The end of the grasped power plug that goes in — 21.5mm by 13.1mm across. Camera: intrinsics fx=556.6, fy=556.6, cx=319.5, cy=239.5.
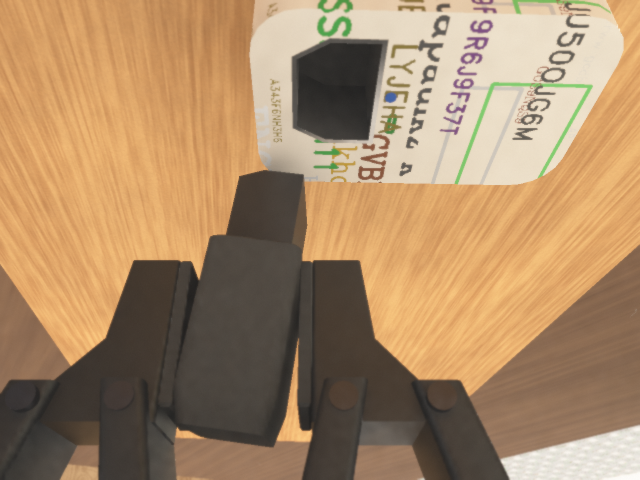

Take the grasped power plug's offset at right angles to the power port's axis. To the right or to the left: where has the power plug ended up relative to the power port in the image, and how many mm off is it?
To the left, 11 mm
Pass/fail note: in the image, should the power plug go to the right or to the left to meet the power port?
To the right
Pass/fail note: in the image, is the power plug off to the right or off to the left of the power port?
Off to the left
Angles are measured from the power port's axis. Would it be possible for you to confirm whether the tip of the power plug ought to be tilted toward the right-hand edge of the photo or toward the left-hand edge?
It ought to be tilted toward the left-hand edge.
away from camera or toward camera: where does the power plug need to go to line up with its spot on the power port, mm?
toward camera, 25 mm
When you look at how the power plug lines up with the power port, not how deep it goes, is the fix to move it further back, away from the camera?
No
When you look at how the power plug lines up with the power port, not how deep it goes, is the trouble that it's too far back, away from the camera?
Yes
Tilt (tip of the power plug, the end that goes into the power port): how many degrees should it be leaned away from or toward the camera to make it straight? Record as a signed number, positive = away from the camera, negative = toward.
8.2°
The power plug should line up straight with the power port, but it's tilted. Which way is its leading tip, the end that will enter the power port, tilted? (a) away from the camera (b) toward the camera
b
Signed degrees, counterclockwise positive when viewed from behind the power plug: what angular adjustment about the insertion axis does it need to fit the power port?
-1.7
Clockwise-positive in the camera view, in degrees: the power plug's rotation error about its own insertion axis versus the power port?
-1.7°
